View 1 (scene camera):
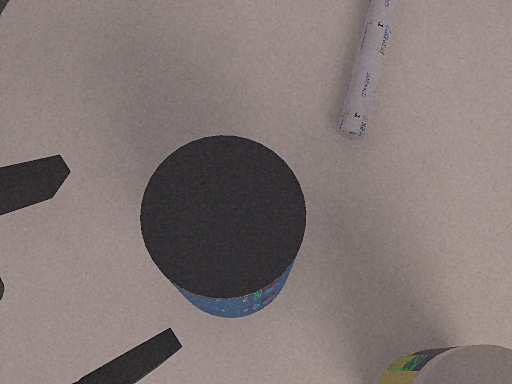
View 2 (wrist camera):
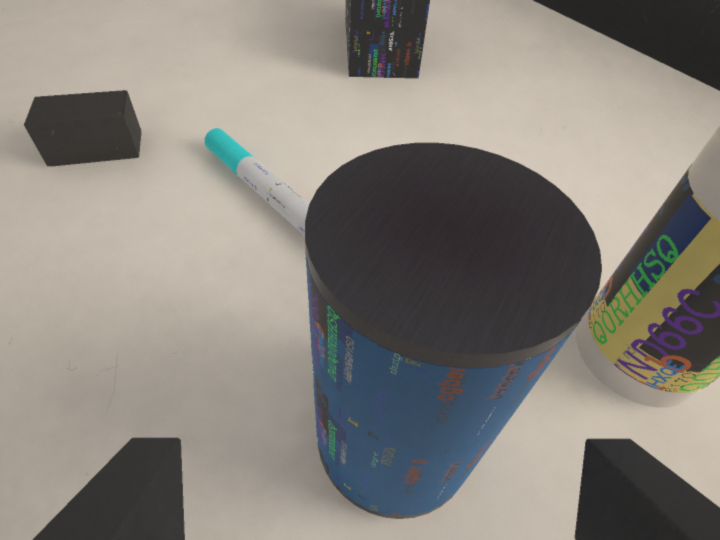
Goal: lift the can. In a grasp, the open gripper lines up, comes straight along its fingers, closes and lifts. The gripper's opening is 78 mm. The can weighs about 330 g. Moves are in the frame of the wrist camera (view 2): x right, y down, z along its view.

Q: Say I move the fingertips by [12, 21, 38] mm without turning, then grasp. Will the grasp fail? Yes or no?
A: Yes

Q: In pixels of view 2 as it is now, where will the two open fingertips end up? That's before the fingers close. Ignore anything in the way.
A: [279, 500] and [556, 498]

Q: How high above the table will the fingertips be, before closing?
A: 55 mm

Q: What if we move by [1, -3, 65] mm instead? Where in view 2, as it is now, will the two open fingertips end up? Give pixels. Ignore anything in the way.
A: [261, 387] and [492, 389]

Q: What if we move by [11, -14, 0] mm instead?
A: [242, 421] and [636, 422]

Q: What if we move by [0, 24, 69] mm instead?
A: [260, 466] and [486, 466]

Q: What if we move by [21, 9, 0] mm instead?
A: [294, 539] and [686, 536]

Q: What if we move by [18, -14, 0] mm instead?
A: [278, 420] and [671, 421]

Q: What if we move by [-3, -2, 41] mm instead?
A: [229, 414] and [502, 415]
